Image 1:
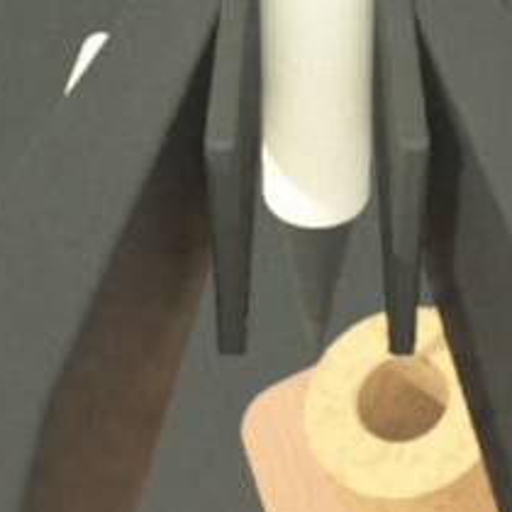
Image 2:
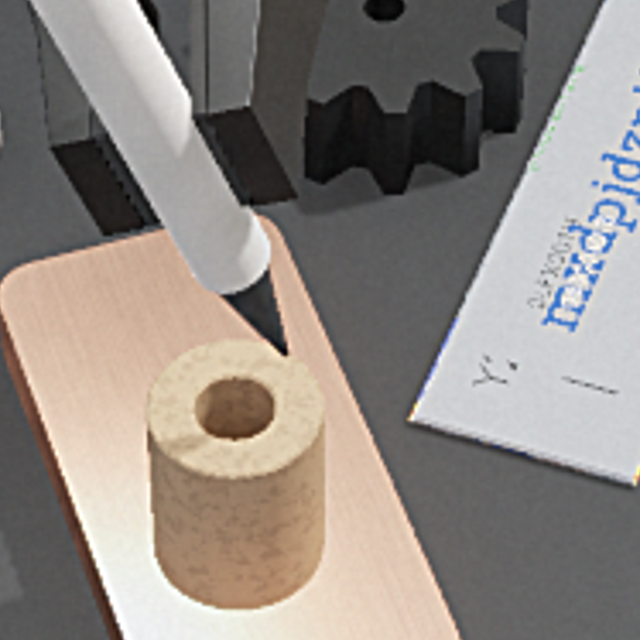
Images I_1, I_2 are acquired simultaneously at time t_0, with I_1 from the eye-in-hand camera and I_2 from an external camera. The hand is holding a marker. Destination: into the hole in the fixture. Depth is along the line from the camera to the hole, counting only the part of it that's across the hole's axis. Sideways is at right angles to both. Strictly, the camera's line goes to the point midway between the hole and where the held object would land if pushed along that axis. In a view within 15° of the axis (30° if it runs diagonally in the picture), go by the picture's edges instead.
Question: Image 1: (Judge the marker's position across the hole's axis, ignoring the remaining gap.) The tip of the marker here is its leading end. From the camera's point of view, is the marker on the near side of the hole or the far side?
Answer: The far side.
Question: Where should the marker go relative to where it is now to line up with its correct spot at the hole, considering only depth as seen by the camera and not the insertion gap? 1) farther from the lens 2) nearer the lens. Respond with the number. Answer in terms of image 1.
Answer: 2
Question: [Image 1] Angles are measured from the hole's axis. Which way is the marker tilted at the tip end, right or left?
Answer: Left
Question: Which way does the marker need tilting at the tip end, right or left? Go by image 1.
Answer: Right
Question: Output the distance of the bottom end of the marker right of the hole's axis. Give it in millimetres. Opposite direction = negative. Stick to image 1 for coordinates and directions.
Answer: -6.9
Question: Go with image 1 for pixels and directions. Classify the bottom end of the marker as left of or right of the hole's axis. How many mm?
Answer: 6.9 mm left
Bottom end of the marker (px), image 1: (316, 349)
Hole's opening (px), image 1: (402, 395)
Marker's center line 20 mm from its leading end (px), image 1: (316, 228)
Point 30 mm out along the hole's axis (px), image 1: (336, 254)
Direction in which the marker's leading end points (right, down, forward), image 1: [0.00, 0.85, 0.53]
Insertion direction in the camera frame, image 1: [0.29, 0.74, 0.61]
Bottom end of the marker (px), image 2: (285, 353)
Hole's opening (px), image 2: (234, 406)
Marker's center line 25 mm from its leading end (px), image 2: (232, 261)
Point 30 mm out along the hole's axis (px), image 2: (230, 271)
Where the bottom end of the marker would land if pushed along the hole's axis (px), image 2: (286, 408)
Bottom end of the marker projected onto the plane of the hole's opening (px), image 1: (344, 402)
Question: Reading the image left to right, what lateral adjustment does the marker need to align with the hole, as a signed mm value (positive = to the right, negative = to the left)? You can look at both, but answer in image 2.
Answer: -7.5 mm
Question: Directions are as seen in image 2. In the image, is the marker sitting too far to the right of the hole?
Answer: Yes
